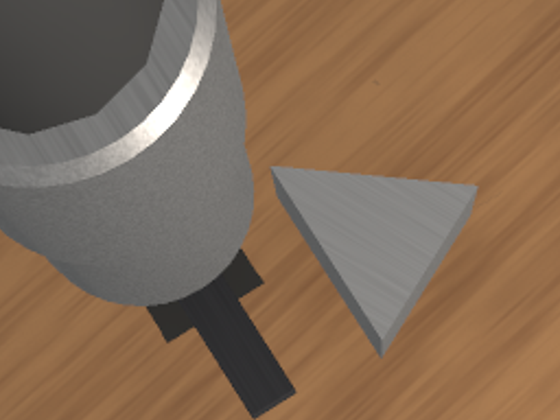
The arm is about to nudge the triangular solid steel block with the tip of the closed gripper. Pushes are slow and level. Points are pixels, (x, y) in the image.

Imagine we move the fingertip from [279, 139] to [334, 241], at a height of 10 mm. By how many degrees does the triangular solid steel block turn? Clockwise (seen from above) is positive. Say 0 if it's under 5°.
-41
